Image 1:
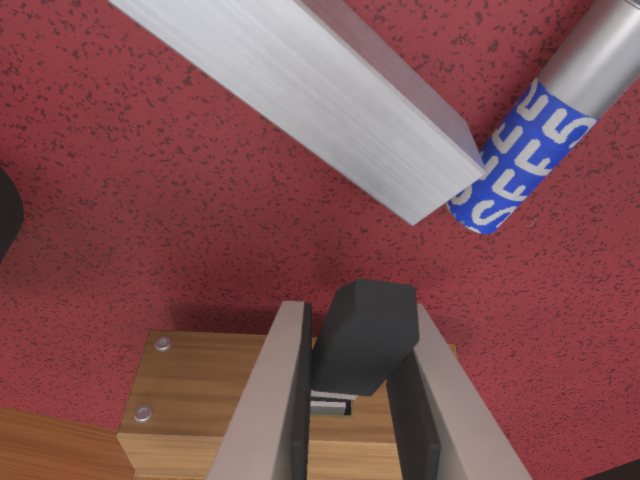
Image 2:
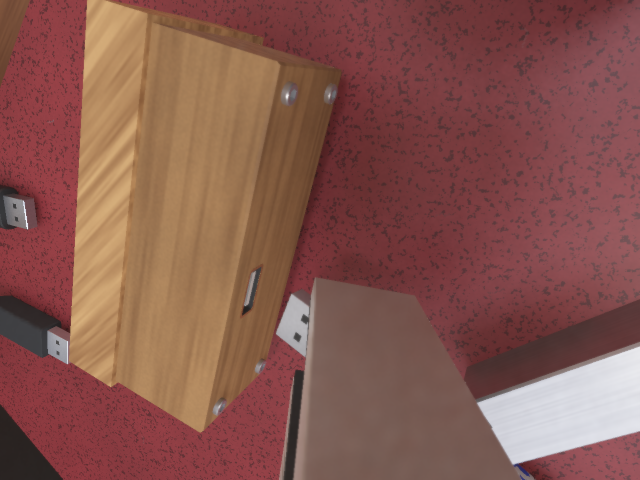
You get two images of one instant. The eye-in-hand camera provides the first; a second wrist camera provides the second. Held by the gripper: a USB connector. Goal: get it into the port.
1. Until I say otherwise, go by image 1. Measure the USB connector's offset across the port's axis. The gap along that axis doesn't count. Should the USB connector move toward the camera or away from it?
away
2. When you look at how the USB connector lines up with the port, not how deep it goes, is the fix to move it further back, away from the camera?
Yes
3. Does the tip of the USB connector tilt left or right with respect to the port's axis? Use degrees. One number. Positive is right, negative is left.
-7
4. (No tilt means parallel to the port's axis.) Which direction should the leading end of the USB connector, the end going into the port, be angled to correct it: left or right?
right
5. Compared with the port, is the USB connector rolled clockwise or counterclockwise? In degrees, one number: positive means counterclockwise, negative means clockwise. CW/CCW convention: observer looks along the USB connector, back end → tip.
-1
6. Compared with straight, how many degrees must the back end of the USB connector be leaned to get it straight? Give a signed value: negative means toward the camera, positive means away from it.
+9°
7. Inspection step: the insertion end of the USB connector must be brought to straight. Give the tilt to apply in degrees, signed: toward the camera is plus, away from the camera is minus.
9°
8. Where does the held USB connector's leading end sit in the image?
[331, 389]
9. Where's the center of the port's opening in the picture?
[328, 406]
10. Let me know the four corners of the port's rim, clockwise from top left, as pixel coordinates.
[305, 396], [350, 398], [351, 415], [305, 413]
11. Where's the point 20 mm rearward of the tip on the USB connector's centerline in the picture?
[349, 360]
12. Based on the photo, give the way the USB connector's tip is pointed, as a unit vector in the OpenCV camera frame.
[-0.17, 0.57, 0.81]
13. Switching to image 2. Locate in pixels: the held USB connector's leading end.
[288, 311]
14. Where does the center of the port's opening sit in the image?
[251, 291]
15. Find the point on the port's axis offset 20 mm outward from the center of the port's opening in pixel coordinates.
[324, 326]
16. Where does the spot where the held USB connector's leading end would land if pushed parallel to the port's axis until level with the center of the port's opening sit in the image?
[249, 292]
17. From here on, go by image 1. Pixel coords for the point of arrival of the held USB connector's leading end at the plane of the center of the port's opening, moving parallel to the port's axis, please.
[328, 408]
